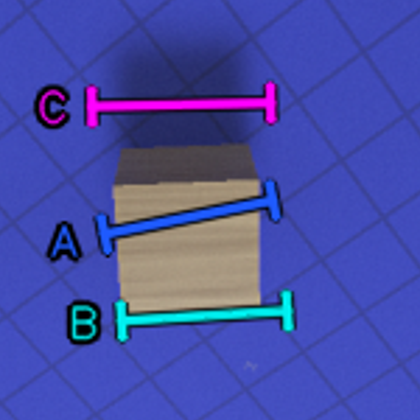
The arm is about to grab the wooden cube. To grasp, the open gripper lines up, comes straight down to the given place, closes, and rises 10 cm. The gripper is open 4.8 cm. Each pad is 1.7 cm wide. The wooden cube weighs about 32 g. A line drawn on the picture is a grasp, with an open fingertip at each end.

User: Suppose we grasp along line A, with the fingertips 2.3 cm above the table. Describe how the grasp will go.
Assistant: It's held firmly, and lifts cleanly.
